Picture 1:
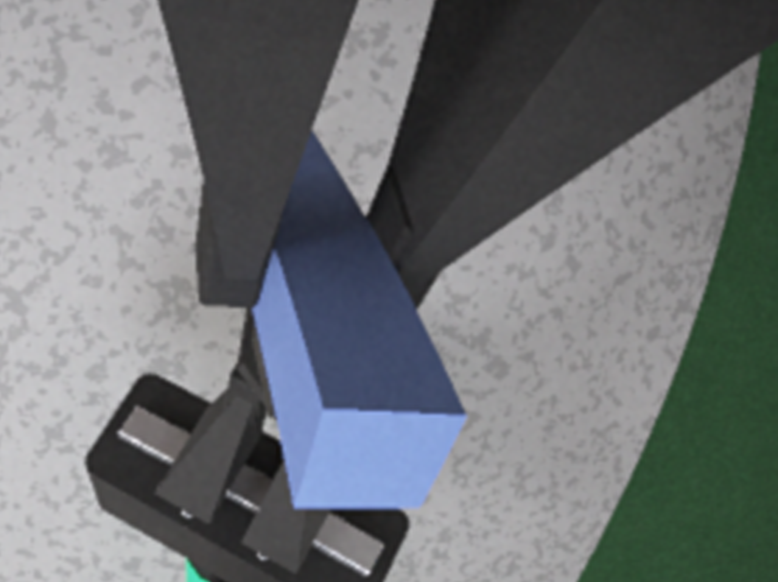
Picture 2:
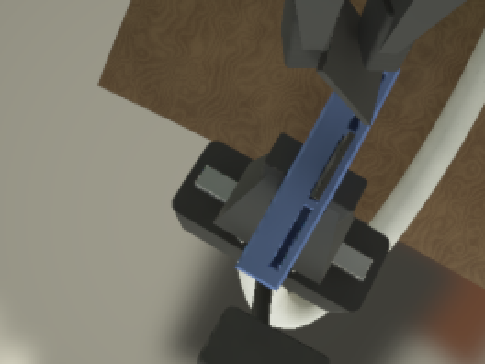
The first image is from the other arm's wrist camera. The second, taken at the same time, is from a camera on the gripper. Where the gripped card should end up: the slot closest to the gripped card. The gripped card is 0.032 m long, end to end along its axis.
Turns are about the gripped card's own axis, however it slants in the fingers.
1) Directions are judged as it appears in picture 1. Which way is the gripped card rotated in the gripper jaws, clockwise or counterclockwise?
Counterclockwise

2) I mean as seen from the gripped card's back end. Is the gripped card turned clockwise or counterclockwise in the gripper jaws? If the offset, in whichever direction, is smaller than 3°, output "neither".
Clockwise

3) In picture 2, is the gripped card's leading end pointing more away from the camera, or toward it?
Away
